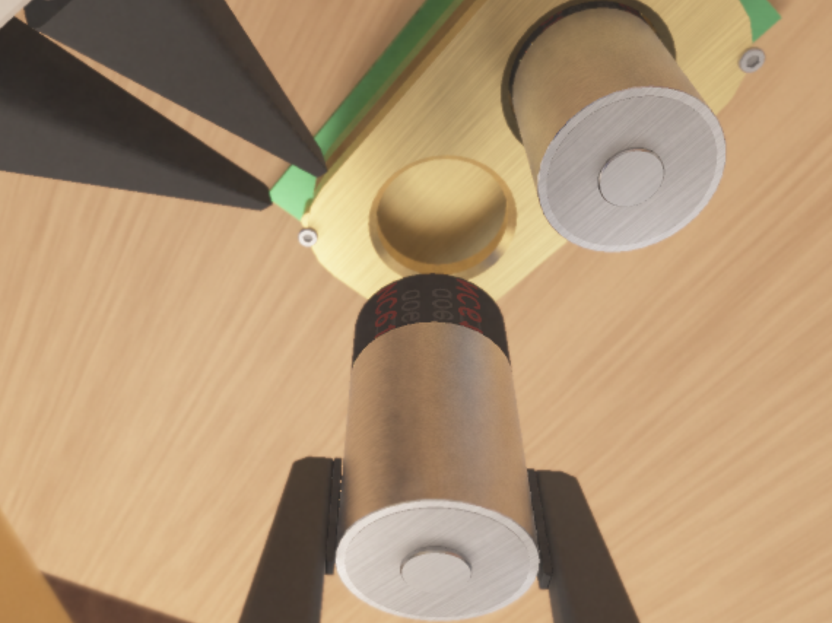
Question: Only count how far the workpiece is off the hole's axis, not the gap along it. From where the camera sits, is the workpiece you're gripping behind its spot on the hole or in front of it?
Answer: Behind

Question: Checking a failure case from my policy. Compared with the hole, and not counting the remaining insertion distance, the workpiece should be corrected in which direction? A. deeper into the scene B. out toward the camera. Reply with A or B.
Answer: B

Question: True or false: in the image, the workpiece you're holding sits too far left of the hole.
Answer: True

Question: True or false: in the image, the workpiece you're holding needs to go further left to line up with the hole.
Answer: False
